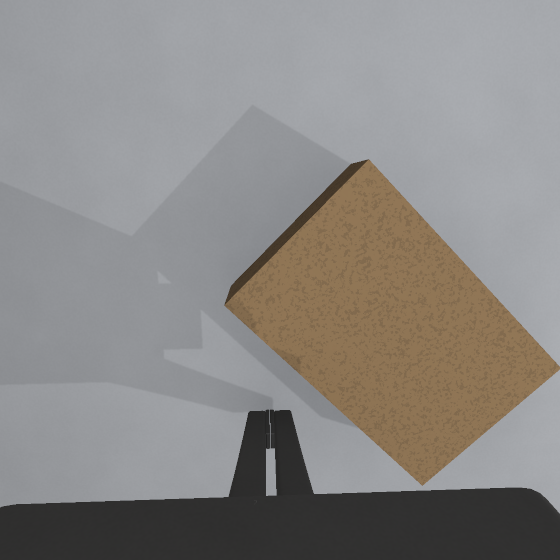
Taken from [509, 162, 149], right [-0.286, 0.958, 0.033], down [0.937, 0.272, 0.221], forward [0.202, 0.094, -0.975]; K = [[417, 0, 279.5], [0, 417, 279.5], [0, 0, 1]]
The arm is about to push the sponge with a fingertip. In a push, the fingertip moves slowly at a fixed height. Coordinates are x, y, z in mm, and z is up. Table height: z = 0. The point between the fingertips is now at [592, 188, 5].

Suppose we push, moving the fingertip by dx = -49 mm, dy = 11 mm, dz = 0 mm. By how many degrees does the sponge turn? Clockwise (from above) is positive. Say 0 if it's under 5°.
19

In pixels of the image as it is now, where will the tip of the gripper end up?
[337, 306]

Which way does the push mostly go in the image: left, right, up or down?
up

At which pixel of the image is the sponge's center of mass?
[386, 324]
